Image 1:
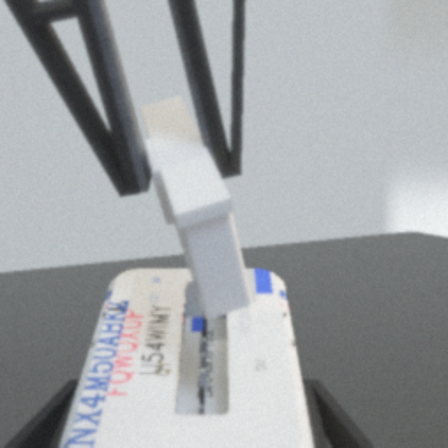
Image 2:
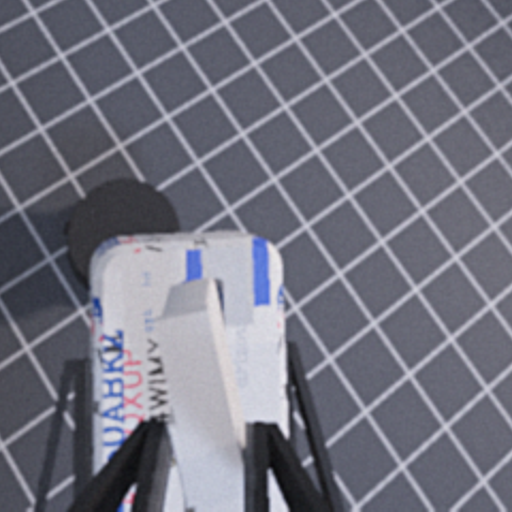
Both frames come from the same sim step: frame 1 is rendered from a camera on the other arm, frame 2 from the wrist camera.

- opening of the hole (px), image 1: (203, 337)
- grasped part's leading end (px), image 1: (203, 242)
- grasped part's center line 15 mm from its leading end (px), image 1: (181, 157)
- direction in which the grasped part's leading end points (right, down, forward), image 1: [0.21, 0.93, 0.30]
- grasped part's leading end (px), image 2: (217, 401)
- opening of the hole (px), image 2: (204, 398)
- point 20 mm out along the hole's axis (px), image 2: (226, 434)
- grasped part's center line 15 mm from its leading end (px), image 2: (213, 451)
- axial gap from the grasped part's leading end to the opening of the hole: 14 mm
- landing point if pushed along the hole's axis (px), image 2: (202, 379)
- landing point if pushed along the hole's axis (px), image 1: (203, 327)
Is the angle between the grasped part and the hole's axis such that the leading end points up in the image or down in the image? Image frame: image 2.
up
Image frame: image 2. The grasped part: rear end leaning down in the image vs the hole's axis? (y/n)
yes
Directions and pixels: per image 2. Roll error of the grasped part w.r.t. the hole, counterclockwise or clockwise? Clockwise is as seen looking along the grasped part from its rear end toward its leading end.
counterclockwise
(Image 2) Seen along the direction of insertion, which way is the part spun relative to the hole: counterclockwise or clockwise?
It's spun counterclockwise.
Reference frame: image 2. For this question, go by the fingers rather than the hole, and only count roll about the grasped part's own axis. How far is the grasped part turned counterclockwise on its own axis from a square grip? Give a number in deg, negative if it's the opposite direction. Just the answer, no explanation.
13.9
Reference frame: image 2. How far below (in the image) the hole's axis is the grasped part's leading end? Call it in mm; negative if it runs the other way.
-3
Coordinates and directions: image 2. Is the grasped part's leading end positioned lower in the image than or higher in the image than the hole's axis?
higher
